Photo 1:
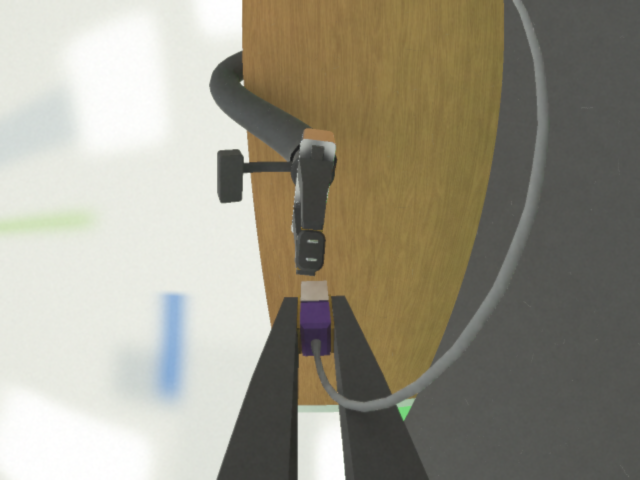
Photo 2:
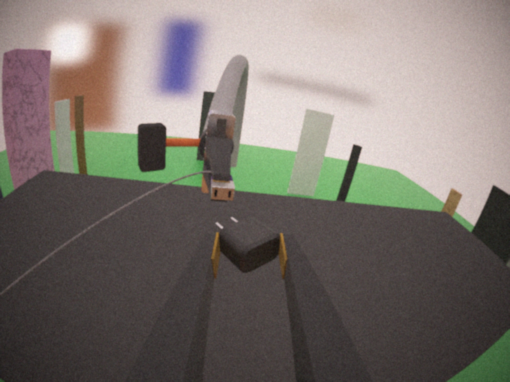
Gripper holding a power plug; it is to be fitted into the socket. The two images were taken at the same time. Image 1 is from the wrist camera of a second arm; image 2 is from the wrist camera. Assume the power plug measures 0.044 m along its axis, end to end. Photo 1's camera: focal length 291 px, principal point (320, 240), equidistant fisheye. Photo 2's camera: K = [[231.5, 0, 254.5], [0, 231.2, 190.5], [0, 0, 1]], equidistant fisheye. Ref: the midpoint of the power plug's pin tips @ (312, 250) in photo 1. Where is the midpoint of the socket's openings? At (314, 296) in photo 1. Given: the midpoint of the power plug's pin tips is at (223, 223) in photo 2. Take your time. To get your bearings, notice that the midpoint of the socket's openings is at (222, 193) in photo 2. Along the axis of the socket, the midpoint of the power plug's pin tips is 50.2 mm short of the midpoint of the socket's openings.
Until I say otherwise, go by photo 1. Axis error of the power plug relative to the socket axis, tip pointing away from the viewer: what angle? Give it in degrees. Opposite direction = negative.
-27

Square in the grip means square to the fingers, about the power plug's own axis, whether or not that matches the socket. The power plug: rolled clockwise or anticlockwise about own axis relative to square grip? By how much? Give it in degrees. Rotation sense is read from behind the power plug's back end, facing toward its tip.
0°
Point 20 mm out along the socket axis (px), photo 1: (313, 276)
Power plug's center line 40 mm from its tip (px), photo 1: (308, 250)
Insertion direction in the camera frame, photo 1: [0.03, 0.43, -0.90]
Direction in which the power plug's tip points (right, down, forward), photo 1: [0.12, -0.04, -0.99]
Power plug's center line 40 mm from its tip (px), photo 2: (259, 251)
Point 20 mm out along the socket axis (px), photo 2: (224, 204)
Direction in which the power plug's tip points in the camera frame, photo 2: [-0.62, -0.32, 0.72]
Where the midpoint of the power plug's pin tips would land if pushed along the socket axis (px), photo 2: (220, 193)
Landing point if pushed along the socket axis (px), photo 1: (314, 293)
